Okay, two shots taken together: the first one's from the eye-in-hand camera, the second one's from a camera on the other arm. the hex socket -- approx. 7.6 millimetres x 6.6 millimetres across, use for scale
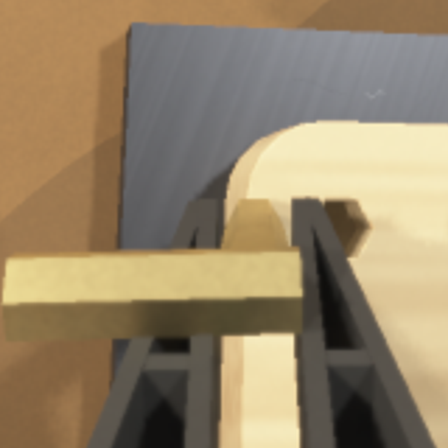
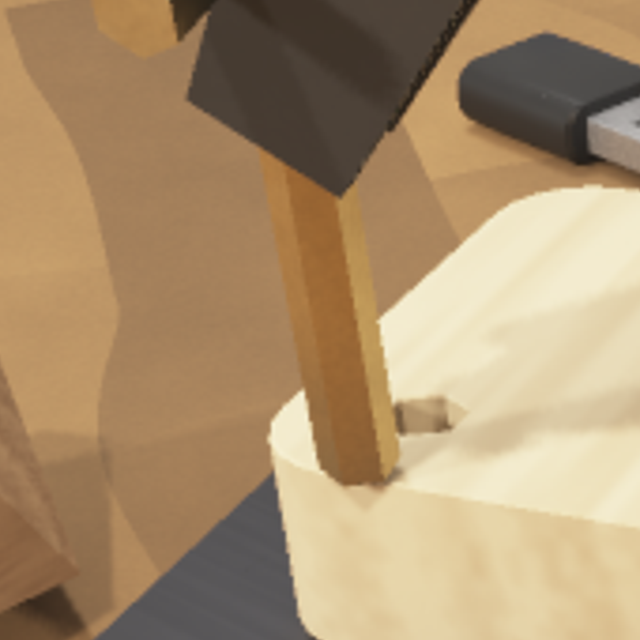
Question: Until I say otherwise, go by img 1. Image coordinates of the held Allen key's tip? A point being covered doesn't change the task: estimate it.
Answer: (254, 224)

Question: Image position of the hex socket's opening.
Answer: (341, 228)

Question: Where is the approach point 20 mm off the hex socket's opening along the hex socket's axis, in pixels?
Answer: (385, 232)

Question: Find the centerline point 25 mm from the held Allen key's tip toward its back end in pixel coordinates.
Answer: (255, 248)

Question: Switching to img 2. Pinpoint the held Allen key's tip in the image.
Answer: (360, 465)

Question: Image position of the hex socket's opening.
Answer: (424, 413)

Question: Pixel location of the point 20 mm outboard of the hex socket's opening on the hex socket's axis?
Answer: (394, 198)

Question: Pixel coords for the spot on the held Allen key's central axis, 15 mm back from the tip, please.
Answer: (334, 319)

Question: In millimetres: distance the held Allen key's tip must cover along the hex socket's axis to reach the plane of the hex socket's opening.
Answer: 0.6 mm

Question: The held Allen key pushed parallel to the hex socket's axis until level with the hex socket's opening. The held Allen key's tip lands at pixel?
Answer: (361, 472)

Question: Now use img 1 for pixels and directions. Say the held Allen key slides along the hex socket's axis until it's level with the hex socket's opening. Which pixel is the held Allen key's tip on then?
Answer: (253, 224)

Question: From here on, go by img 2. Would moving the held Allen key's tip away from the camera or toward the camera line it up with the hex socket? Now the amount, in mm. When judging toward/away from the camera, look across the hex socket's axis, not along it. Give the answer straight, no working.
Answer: 8.9 mm away

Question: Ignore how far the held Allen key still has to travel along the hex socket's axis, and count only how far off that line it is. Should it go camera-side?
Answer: No.

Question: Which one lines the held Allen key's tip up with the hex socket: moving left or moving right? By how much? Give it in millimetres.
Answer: 5.8 mm right

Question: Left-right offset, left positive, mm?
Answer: 5.8 mm

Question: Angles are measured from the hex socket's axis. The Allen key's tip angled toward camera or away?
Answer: away

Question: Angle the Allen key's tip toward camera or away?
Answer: toward

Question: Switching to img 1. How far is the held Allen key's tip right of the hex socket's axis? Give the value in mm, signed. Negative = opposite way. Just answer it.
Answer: -10.6

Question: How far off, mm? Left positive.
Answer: 10.6 mm
